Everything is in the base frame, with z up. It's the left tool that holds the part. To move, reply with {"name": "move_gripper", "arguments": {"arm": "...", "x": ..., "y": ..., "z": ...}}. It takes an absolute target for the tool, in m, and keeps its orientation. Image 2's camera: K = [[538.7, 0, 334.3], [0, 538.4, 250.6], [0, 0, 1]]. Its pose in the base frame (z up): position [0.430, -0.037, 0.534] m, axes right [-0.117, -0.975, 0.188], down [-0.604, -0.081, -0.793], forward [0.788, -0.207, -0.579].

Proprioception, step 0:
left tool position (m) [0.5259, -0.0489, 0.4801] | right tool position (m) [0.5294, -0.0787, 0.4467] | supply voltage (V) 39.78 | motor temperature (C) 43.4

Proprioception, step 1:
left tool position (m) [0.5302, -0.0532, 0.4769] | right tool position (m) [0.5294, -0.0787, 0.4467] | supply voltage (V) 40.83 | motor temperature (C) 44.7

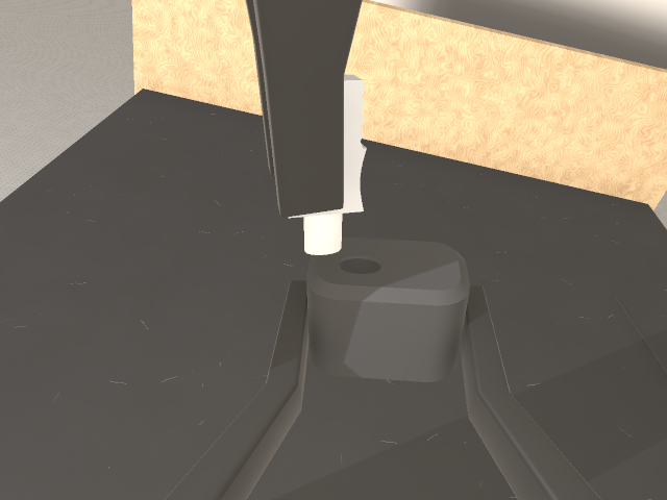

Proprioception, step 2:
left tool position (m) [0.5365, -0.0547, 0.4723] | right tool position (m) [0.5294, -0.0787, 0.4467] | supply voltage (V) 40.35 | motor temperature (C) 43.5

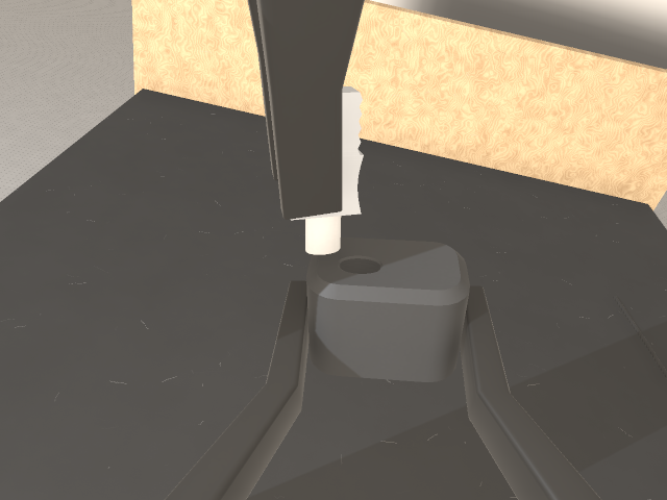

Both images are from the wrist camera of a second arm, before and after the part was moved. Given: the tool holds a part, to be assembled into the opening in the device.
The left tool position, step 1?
[0.5302, -0.0532, 0.4769]
